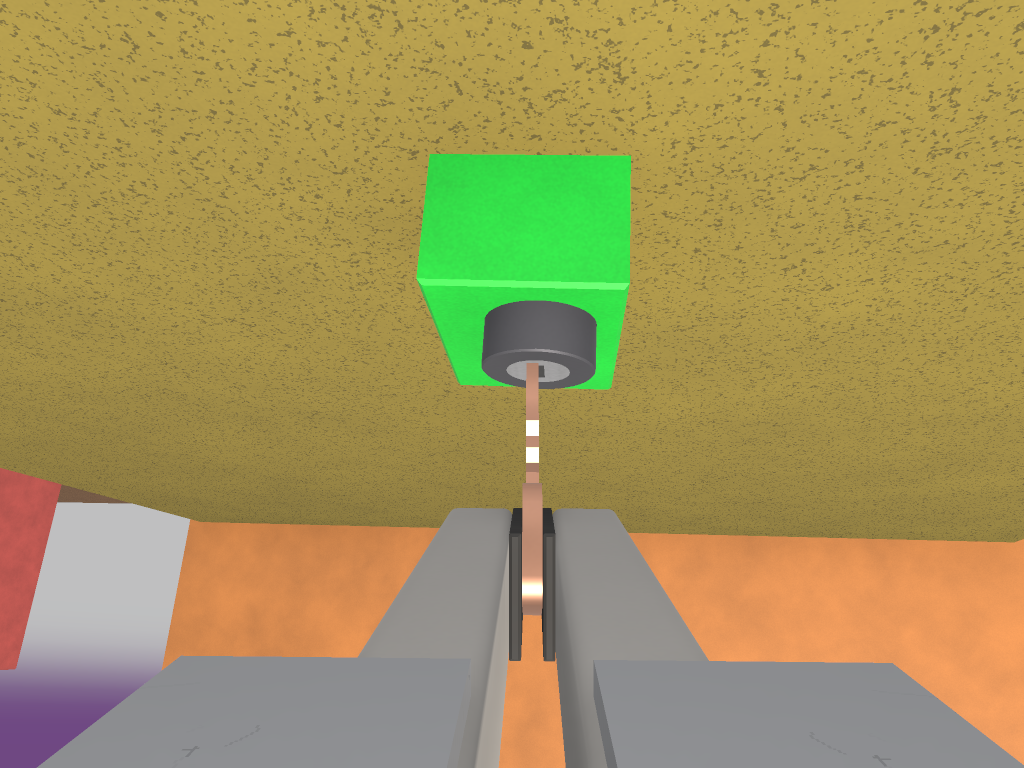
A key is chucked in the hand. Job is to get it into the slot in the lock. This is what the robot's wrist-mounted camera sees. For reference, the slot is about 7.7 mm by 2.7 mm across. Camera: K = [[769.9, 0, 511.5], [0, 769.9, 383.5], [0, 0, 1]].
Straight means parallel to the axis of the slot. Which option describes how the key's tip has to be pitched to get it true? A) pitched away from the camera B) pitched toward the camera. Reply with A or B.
B

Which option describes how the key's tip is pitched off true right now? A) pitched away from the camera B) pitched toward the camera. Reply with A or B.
A

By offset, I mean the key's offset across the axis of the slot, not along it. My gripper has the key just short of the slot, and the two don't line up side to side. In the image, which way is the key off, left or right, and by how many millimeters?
Left, 1.2 mm

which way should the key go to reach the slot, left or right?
right

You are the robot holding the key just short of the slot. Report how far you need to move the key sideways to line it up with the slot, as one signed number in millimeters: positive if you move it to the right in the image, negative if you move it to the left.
+1.2 mm

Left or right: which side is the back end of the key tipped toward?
Right

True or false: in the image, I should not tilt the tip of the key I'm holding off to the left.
True

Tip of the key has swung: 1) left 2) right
1

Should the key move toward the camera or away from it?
away

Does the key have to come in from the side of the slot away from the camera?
No
